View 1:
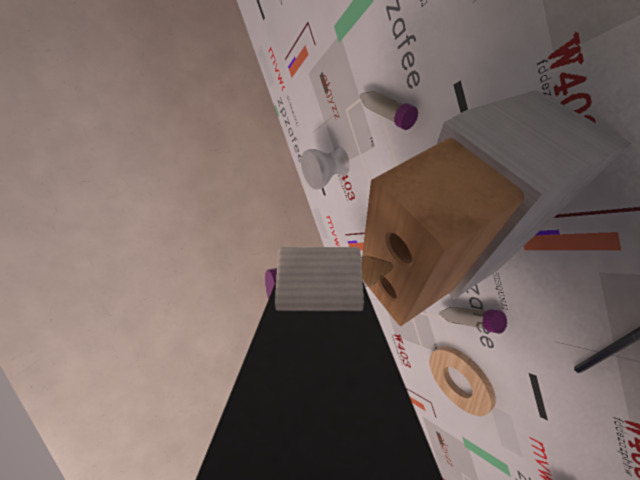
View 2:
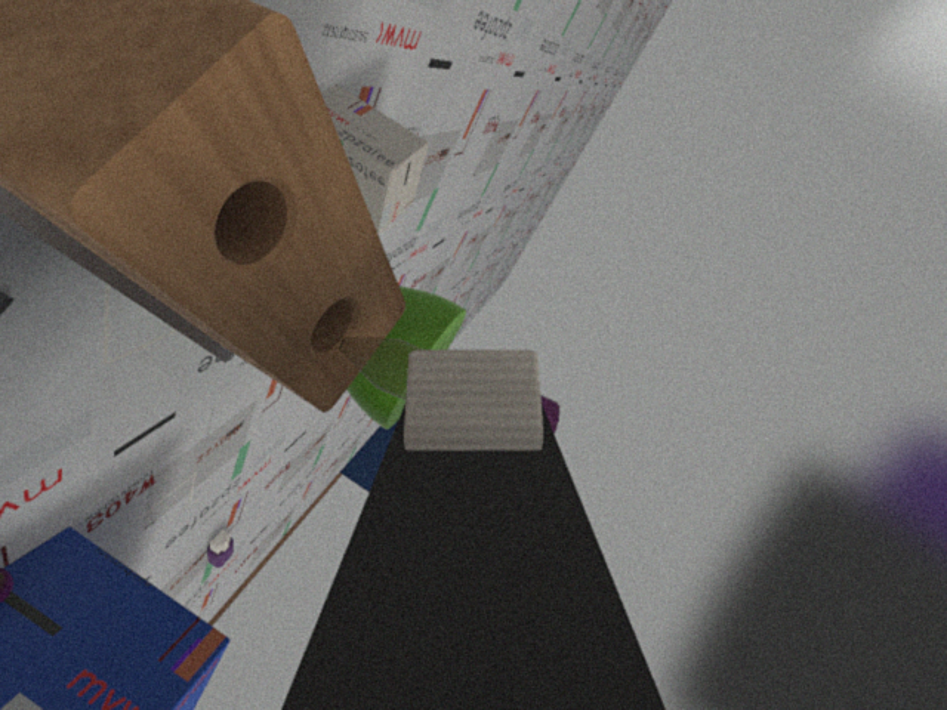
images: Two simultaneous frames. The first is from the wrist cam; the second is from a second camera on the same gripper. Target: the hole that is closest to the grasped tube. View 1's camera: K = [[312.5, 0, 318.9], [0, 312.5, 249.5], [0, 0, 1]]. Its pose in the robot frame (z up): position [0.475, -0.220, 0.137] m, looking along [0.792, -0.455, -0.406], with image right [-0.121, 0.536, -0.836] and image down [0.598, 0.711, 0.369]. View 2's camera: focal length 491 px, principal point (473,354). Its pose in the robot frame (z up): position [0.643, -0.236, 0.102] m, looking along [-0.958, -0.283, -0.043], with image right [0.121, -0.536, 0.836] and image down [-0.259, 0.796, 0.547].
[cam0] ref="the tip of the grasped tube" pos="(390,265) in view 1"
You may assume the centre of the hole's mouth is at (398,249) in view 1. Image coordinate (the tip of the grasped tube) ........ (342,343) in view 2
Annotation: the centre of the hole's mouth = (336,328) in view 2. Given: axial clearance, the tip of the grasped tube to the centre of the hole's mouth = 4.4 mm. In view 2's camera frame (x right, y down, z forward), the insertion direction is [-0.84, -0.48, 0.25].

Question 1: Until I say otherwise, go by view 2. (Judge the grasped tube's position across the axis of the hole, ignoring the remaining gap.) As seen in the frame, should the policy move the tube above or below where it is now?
Above
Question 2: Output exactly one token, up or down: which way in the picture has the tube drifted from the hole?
down
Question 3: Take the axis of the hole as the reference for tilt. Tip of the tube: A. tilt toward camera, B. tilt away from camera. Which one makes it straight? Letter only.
B
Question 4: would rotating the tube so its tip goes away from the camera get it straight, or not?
yes
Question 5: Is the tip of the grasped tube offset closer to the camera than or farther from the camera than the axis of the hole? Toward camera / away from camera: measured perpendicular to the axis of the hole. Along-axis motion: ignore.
closer
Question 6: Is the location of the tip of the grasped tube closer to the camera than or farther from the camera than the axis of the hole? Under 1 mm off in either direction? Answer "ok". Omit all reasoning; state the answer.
closer
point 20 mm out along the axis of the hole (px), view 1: (347,281)
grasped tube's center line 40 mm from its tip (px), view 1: (273,290)
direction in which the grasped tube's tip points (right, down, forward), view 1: [0.91, -0.15, 0.40]
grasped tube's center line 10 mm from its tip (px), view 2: (393,366)
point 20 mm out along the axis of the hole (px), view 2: (423,381)
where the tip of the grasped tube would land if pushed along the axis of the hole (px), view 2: (323,331)
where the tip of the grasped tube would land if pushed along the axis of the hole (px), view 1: (401,259)
